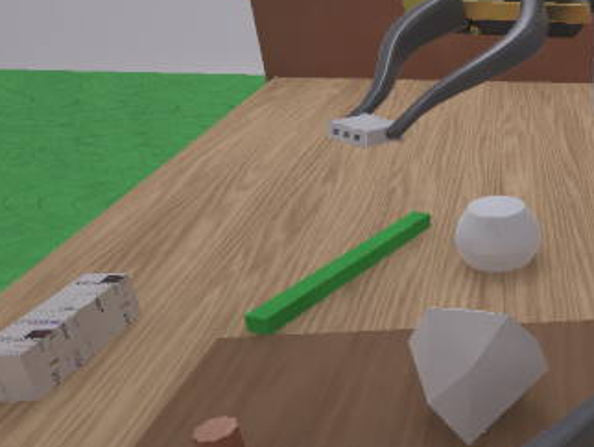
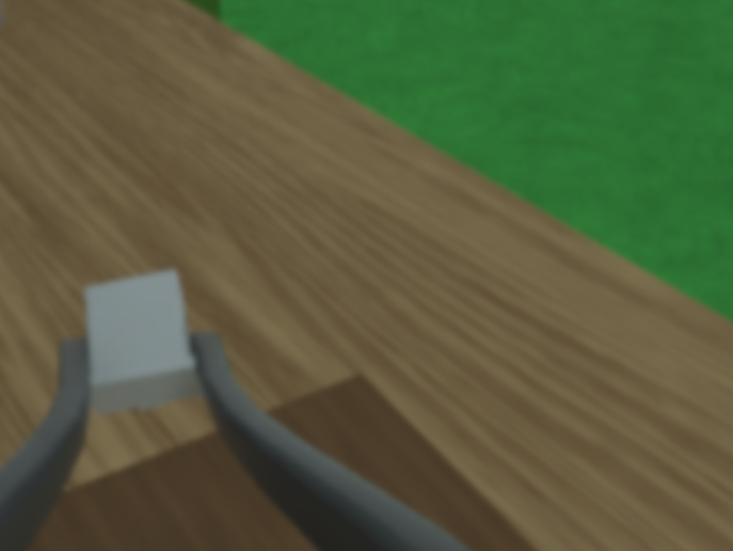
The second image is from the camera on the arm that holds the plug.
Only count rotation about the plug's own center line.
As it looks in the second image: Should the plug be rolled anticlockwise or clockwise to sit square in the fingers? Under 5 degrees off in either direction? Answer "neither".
clockwise

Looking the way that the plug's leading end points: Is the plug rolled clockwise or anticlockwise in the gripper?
anticlockwise

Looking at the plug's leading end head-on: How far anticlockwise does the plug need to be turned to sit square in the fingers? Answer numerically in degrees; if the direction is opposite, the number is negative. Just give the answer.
+12
